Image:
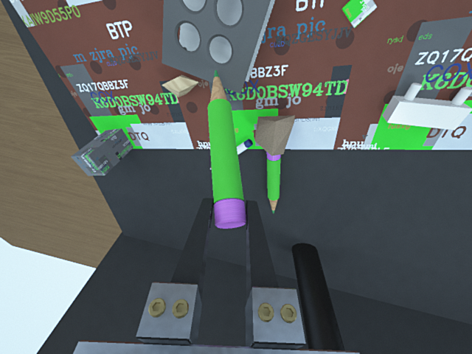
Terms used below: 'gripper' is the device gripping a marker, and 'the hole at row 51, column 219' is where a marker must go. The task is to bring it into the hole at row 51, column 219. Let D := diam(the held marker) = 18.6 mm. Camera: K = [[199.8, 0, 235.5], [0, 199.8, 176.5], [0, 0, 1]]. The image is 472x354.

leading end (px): [215, 70]
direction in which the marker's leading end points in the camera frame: [-0.11, -0.89, 0.44]
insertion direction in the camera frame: [0.20, -0.67, 0.72]
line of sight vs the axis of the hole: 18.6 degrees
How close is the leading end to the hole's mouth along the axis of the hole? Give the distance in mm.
Can't tell exactly from this far: about 0 to 21 mm. A closer look would settle it.
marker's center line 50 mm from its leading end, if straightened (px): [196, 91]
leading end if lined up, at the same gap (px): [218, 51]
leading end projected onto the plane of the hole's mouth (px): [216, 69]
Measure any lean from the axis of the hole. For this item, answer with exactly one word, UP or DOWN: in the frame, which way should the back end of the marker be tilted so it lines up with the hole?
UP
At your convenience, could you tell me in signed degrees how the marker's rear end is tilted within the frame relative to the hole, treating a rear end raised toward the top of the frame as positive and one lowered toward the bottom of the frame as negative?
-20.9°
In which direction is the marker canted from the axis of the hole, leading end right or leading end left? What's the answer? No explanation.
left
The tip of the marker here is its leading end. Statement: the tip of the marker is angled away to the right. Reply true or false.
false
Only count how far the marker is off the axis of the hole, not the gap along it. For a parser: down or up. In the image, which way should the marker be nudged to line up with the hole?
up
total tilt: 27.4 degrees
